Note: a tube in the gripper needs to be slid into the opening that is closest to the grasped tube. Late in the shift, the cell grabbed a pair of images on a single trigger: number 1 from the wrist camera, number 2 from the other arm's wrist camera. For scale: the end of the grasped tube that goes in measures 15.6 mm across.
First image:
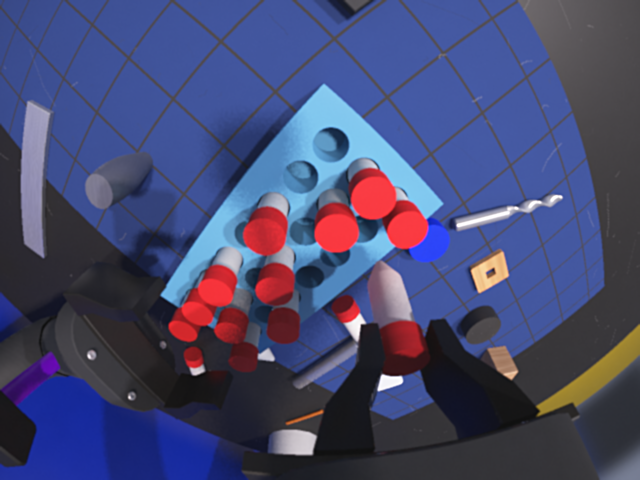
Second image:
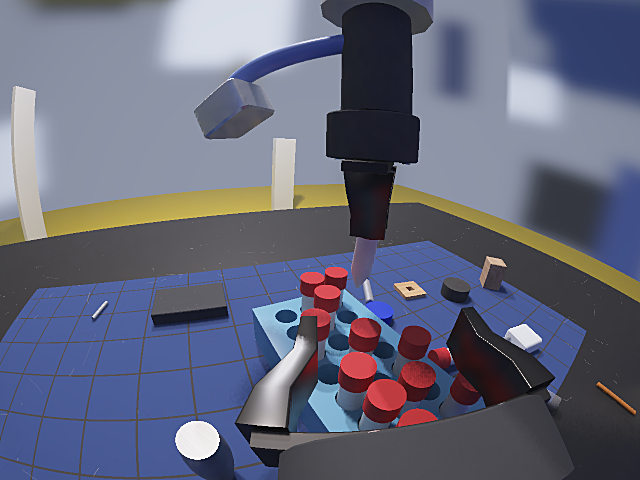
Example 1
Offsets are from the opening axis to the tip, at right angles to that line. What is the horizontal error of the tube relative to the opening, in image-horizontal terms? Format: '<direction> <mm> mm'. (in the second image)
right 4.1 mm
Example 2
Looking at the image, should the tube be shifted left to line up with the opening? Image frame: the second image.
Yes
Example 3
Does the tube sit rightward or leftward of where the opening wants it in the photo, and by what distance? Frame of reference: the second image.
Rightward, 4.1 mm
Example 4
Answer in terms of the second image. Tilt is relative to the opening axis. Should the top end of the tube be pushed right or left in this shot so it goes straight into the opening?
Left.
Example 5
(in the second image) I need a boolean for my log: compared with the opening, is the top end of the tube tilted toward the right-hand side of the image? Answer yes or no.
yes
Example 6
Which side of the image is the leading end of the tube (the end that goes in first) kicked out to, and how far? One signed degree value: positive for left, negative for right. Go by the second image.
3°
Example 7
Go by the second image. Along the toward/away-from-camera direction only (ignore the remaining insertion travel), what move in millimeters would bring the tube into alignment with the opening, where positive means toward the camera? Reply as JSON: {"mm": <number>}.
{"mm": 4.2}
